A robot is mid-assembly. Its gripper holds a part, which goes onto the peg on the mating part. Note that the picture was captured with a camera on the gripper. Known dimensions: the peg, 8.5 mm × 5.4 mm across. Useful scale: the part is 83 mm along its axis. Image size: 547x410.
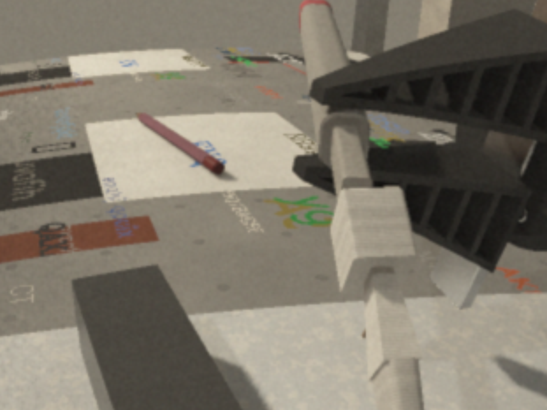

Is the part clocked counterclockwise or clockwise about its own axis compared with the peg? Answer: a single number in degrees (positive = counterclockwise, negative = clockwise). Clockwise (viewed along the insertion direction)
-0.3
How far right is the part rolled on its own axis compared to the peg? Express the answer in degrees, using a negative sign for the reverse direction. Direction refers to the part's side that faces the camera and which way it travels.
+0.3
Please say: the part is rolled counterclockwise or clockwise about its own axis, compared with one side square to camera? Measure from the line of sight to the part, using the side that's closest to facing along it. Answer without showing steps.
Clockwise
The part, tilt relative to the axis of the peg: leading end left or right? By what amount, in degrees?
0.3 degrees left
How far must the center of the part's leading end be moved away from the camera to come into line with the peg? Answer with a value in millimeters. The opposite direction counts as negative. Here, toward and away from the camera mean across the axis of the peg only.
+4
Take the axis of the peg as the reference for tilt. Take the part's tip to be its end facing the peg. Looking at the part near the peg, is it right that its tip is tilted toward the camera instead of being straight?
Yes
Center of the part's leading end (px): (364, 209)
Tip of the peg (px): (355, 197)
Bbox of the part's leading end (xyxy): [329, 186, 403, 230]
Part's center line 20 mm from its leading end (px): (386, 321)
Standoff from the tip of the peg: 10 mm
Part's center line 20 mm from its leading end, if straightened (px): (380, 288)
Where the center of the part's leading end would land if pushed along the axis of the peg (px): (357, 177)
